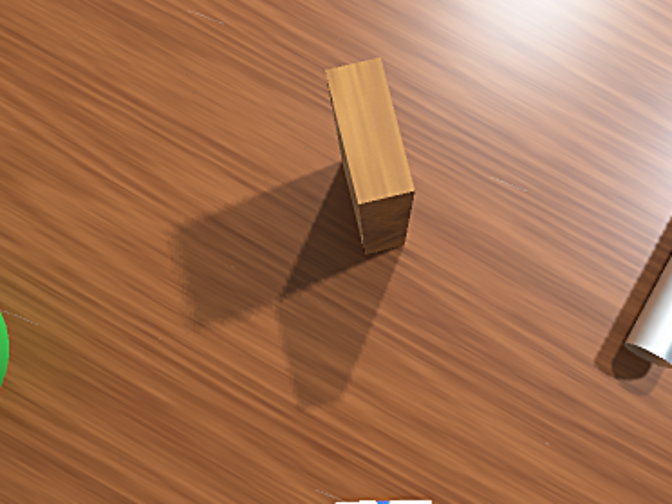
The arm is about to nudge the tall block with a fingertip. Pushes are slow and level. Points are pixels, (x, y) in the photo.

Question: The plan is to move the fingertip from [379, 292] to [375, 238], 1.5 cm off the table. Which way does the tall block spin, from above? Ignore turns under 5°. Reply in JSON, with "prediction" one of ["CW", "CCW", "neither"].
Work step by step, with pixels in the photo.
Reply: In the photo, it goes mostly up.
The center of mass is at [371, 172]. Projected to the push's height, it's at [372, 194].
The push's line passes through the center of mass.
Pushing up, through the center of mass, slides it with almost no turn.
Answer: {"prediction": "neither"}
